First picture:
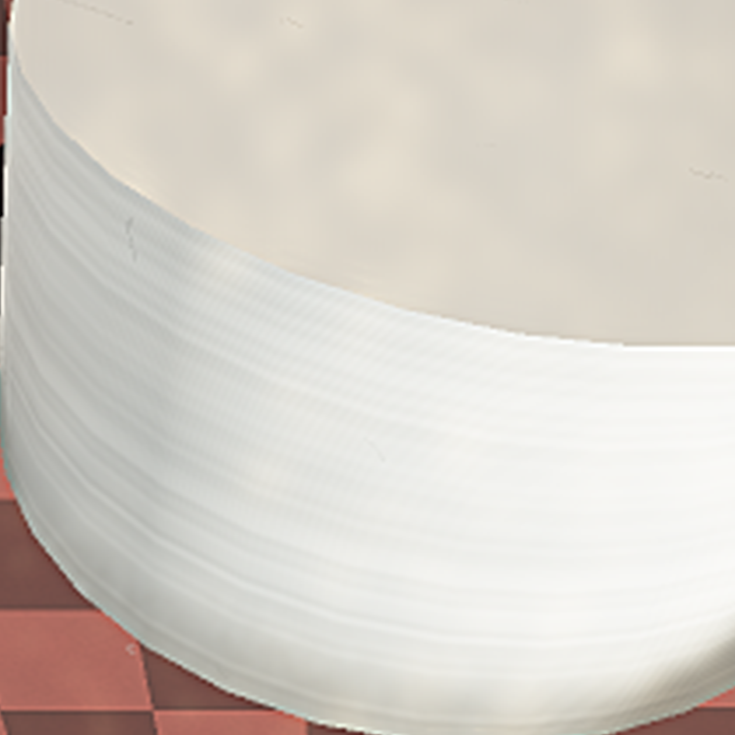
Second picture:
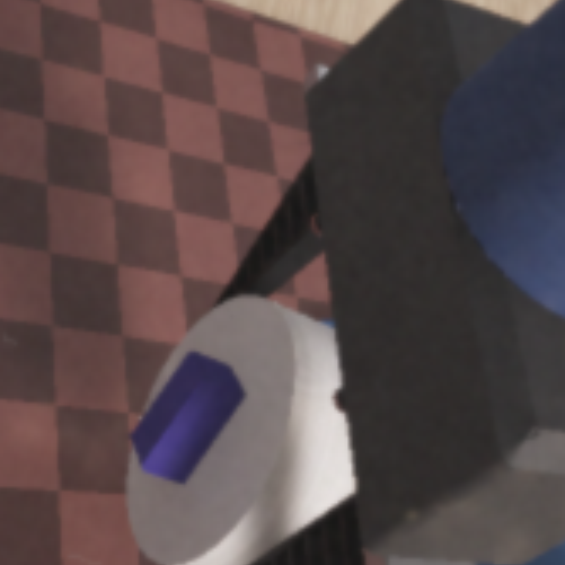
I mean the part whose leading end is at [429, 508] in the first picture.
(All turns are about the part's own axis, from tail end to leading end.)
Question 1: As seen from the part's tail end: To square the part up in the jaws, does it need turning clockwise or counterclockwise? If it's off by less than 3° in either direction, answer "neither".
Counterclockwise
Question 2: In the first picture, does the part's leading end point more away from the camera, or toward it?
Away
